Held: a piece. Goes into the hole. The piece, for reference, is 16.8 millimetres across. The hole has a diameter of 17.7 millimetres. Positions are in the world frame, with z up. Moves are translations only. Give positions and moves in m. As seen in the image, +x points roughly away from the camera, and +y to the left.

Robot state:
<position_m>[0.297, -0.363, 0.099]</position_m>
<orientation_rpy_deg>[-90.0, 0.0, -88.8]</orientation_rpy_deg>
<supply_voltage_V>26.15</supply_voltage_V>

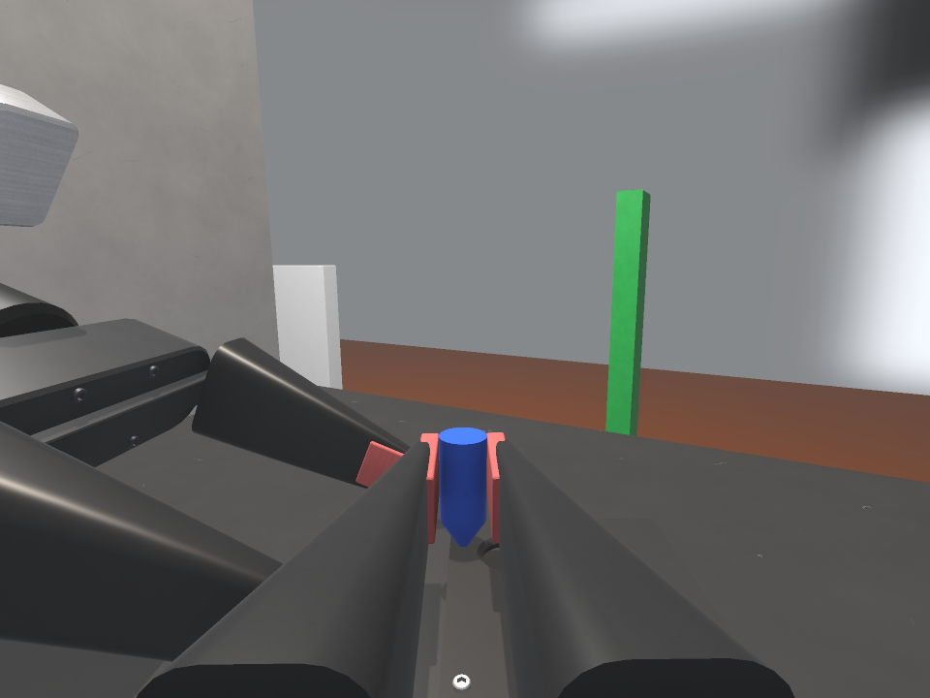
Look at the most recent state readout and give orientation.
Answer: [-90.0, 0.0, -88.8]
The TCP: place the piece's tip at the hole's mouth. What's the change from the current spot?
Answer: [-0.003, -0.016, -0.002]
